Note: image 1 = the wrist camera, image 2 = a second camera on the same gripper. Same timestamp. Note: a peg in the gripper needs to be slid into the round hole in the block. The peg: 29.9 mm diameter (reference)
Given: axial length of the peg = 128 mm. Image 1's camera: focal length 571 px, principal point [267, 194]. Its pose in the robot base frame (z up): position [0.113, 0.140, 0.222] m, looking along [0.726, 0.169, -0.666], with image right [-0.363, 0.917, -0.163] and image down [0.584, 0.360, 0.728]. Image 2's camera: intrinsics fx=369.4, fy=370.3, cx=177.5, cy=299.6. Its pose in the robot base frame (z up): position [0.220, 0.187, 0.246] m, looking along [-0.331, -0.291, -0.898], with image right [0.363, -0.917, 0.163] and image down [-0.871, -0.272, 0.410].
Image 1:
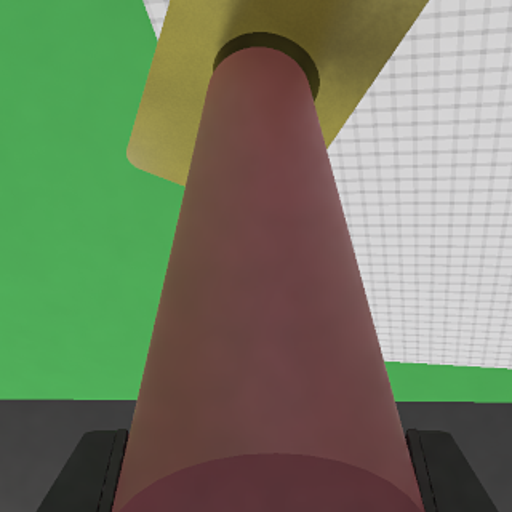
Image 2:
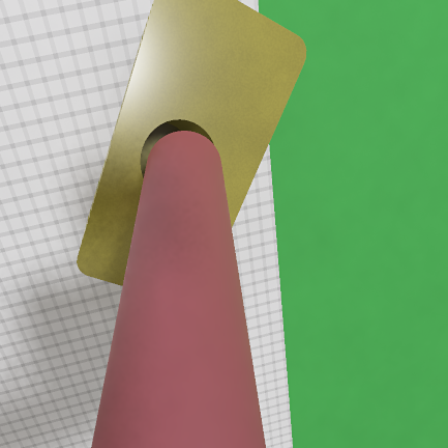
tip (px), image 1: [258, 98]
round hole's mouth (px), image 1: [265, 80]
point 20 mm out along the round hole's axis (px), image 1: [253, 122]
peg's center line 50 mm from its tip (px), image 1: [260, 177]
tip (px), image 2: [184, 169]
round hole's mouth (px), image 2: [179, 162]
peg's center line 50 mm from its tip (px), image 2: [182, 241]
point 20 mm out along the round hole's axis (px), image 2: [188, 166]
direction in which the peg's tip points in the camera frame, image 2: [0.02, -0.69, 0.73]
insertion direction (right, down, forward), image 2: [-0.16, -0.41, 0.90]
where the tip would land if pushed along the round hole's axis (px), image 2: [179, 167]
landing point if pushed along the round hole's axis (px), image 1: [265, 75]

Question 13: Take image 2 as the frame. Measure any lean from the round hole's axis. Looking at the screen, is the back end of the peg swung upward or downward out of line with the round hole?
downward

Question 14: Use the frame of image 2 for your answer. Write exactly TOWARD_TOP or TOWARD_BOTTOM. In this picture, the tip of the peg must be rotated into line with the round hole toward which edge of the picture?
TOWARD_BOTTOM

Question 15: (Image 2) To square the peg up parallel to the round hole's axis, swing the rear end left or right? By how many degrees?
right, 10°

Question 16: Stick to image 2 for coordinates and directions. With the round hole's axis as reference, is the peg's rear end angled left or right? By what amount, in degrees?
left, 10°

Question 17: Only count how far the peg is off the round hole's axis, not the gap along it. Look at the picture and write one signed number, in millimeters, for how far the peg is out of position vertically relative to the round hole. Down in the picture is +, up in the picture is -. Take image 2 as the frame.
+1.8 mm

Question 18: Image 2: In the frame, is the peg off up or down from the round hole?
down

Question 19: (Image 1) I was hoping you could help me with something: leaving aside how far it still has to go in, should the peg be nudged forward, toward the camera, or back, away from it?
back

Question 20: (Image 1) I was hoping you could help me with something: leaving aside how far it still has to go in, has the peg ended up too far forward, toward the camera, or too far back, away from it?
forward

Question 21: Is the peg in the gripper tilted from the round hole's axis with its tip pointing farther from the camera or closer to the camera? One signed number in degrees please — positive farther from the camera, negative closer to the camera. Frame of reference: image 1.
21

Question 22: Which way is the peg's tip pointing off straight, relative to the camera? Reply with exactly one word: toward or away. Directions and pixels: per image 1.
away
